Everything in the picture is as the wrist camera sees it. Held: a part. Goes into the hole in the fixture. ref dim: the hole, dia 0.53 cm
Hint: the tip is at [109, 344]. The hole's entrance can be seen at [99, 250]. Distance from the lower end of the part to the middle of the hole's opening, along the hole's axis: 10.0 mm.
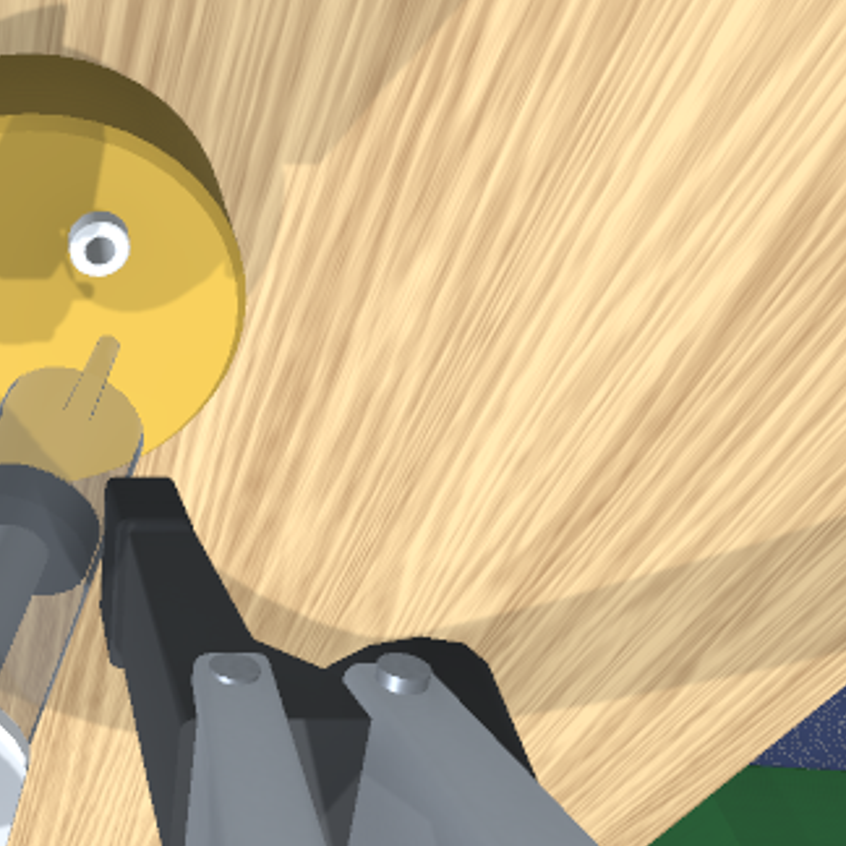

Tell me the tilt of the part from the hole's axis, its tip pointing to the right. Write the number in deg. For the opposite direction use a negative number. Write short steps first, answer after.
Tip at [109, 344]
50 mm back along its center line: [9, 564]
If it were straight, that would be at [137, 565]
The difference has a component of 127.6 px to the left
At about 7.4 px/mm, that's 127.6 / 7.4 = 17.2 mm
Its tail end leans asin(17.2 / 50) = 20° that way, so its tip points to the right
Final answer: 20
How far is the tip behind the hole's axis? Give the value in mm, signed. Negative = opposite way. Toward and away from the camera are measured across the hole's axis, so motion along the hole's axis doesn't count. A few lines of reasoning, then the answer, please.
Tip at [109, 344], hole at [99, 250]
Gap along the axis ≈ 10.0 mm
Pushed straight in, it lands at [104, 310]
Its miss has a component of 59.6 px away from the viewer
Scale that way ≈ 5.1 px/mm
Offset = 59.6 / 5.1 = 11.7 mm
Final answer: 11.7
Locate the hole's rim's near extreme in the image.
[98, 236]
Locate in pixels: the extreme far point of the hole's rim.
[101, 264]
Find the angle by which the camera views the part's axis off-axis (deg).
40
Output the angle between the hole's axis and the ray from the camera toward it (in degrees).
31
